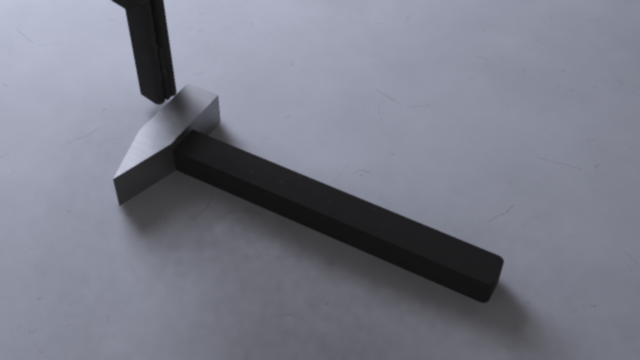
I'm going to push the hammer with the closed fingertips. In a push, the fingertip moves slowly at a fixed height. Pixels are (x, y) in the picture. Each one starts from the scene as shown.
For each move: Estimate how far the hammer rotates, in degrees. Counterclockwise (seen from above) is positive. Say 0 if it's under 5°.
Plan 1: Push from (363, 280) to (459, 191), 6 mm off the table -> 25
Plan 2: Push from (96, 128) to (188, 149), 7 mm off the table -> 0
